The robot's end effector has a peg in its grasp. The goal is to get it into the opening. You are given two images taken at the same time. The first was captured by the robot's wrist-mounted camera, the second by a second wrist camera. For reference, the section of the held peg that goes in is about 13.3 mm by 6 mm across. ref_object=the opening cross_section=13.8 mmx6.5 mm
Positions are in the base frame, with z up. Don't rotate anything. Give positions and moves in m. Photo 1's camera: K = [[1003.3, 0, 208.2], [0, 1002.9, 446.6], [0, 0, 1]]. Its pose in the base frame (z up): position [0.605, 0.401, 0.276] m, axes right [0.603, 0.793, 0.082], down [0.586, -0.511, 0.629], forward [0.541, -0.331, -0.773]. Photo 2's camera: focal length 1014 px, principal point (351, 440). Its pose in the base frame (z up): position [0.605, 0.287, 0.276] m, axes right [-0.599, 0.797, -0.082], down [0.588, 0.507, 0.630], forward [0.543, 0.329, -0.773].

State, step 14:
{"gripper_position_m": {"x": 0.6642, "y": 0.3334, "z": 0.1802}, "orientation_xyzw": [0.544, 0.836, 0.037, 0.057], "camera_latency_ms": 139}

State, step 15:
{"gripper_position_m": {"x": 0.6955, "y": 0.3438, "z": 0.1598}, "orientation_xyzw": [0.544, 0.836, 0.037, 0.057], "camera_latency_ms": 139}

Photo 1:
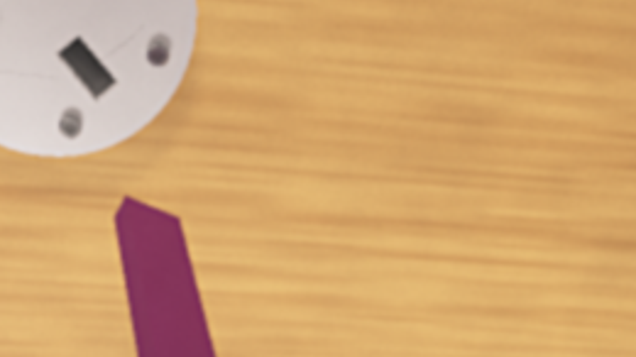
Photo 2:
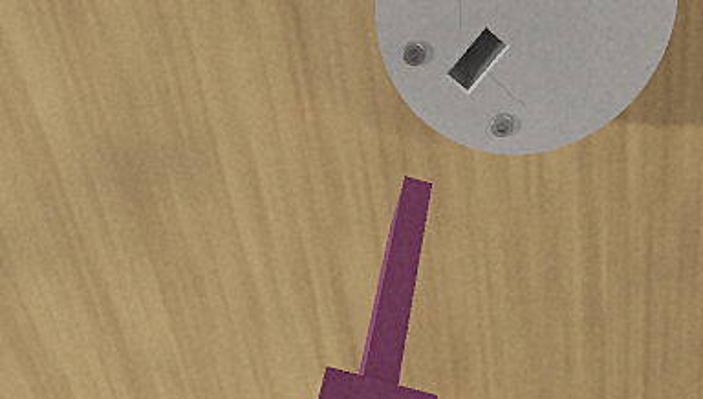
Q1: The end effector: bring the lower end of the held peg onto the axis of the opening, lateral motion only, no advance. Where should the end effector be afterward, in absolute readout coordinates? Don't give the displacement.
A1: {"x": 0.6746, "y": 0.3448, "z": 0.1598}
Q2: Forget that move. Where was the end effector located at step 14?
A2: {"x": 0.6642, "y": 0.3334, "z": 0.1802}
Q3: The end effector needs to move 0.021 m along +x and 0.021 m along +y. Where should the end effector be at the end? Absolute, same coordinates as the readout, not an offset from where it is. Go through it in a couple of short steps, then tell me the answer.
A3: Now at {"x": 0.6955, "y": 0.3438, "z": 0.1598}
Move by {"x": 0.0210, "y": 0.0210, "z": 0.0000}
x: 0.6955 + 0.0210 = 0.7165
y: 0.3438 + 0.0210 = 0.3648
z: 0.1598 + 0.0000 = 0.1598
=> {"x": 0.7165, "y": 0.3648, "z": 0.1598}
